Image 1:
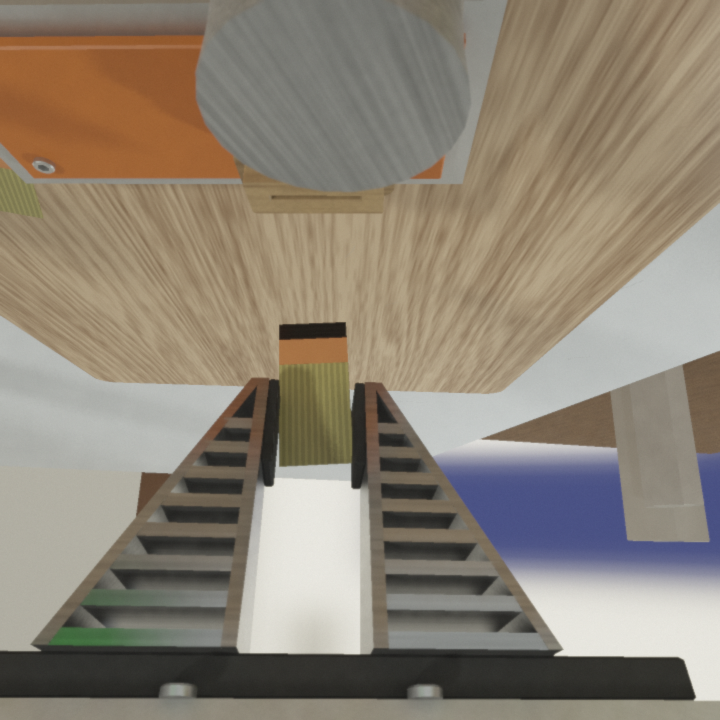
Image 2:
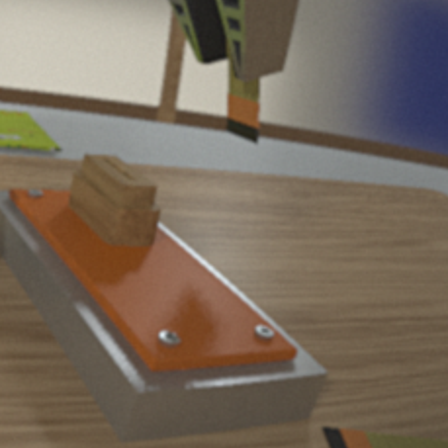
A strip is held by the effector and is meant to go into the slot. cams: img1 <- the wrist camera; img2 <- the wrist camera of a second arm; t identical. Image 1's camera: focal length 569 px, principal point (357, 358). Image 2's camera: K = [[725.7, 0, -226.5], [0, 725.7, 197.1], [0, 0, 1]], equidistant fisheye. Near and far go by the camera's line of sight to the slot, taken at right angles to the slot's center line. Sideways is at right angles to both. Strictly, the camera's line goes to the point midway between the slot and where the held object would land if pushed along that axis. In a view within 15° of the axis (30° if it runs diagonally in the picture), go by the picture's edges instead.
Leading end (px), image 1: (312, 323)
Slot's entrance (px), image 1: (315, 198)
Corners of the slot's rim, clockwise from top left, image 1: (270, 196), (360, 196), (360, 200), (271, 200)
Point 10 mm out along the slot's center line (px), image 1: (312, 249)
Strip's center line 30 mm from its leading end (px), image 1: (316, 453)
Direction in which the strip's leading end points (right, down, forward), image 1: [-0.06, -0.90, 0.43]
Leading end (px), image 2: (241, 137)
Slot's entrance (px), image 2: (119, 169)
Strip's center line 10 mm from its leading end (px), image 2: (243, 98)
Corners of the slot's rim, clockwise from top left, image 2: (103, 159), (108, 159), (135, 179), (131, 179)
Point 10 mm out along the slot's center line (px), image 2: (125, 129)
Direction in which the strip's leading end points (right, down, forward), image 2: [0.11, 0.96, 0.27]
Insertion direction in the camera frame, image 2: [-0.03, 0.94, 0.35]
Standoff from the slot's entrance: 0.0108 m
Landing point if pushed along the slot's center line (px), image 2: (233, 178)
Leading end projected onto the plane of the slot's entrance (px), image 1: (314, 280)
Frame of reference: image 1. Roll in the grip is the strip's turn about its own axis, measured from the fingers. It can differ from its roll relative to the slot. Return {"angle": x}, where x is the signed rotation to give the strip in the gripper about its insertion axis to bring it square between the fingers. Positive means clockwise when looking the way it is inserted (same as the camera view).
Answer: {"angle": 3}
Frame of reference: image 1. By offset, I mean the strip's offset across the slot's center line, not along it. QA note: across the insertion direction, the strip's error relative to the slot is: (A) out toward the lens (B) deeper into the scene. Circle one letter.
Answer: B
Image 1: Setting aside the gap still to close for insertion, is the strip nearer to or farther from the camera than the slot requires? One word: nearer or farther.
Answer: farther
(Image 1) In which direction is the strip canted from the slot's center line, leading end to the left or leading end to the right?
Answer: Left
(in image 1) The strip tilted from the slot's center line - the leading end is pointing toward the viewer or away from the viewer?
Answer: Away
